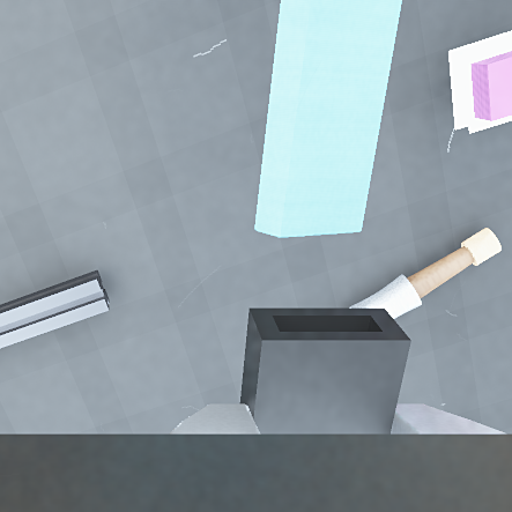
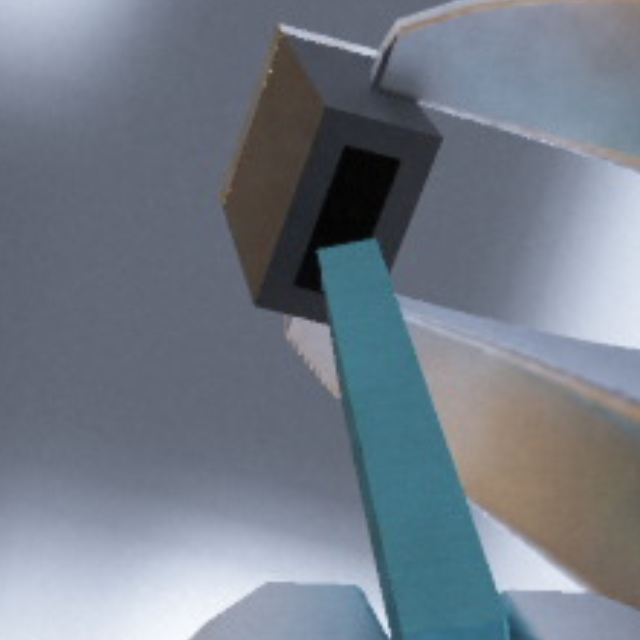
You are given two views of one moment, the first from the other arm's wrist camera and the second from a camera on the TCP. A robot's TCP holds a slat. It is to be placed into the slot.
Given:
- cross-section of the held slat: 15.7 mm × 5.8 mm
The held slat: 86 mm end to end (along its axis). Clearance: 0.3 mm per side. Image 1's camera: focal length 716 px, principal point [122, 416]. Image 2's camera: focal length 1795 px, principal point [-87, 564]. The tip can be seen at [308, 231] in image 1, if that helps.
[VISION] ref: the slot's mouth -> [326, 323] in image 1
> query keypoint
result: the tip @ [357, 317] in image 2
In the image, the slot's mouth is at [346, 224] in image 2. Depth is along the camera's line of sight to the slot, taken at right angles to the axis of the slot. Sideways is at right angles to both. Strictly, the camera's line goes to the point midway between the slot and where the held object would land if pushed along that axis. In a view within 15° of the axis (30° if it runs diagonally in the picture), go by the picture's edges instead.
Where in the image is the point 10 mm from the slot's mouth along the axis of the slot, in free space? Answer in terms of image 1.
[335, 263]
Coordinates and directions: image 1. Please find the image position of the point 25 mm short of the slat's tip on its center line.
[335, 43]
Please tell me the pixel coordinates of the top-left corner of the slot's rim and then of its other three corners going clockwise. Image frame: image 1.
[272, 315], [370, 315], [382, 331], [279, 331]
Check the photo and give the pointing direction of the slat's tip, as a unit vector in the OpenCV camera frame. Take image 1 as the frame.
[-0.04, 0.91, 0.42]
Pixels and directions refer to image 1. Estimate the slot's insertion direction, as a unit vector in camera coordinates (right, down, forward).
[0.00, 0.86, 0.51]
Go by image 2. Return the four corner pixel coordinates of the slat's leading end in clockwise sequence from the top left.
[316, 249], [375, 237], [397, 384], [339, 394]
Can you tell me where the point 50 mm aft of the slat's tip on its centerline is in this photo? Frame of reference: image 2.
[408, 507]
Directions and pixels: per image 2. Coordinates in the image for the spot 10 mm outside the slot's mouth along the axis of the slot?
[361, 254]
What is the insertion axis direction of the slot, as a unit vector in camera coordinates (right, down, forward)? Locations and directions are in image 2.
[0.05, -0.48, 0.88]
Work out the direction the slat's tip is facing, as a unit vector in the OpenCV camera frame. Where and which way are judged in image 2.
[0.14, -0.41, 0.90]
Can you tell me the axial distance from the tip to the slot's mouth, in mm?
15.1 mm
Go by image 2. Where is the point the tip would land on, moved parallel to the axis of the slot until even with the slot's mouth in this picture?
[335, 268]
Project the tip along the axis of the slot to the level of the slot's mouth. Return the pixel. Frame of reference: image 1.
[295, 324]
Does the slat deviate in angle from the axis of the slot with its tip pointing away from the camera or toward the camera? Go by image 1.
toward
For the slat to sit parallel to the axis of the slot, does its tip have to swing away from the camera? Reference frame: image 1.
yes
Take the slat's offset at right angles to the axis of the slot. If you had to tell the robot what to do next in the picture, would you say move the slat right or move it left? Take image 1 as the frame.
I'd say move it right.
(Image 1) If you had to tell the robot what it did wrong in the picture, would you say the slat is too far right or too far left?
I'd say it's too far left.
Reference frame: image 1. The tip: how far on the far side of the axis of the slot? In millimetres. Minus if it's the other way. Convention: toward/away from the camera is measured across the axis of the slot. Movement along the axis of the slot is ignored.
-1.9
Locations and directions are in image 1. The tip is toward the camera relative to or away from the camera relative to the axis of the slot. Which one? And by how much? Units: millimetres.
toward, 1.9 mm
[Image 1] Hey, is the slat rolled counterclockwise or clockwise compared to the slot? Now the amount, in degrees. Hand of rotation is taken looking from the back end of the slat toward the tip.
counterclockwise, 28.1 degrees
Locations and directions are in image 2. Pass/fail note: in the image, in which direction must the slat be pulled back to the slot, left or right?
Right
